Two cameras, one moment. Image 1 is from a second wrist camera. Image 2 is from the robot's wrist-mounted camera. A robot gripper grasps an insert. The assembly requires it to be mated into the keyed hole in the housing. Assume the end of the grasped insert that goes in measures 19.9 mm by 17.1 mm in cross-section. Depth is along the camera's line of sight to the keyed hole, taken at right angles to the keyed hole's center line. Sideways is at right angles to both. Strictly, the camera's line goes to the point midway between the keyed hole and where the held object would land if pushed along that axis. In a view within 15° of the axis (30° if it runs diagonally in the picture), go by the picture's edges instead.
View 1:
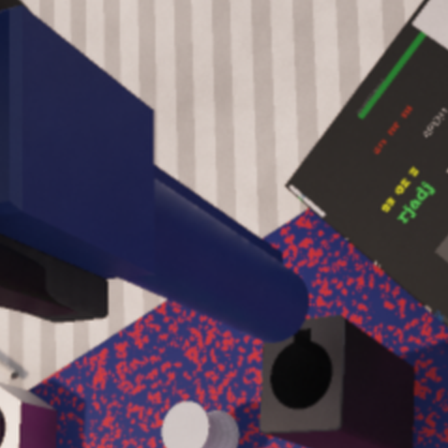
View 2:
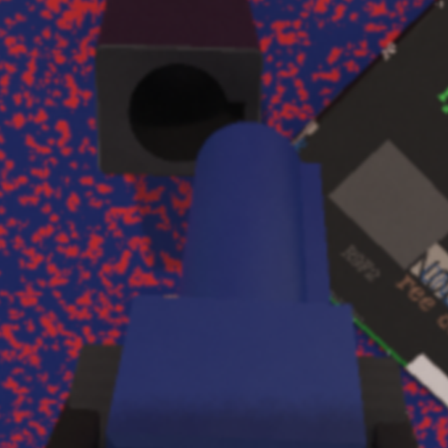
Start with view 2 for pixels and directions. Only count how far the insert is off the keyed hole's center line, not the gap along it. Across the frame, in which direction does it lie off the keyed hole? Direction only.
right
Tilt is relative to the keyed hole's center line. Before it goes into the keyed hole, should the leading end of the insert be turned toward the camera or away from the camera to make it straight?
away
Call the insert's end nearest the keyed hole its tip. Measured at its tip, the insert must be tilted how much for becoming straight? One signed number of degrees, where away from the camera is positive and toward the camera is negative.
+3°
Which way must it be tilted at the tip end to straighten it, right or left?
left
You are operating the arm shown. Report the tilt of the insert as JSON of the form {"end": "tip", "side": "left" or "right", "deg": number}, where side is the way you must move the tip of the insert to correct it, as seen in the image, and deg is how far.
{"end": "tip", "side": "left", "deg": 5}
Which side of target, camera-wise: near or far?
Far.
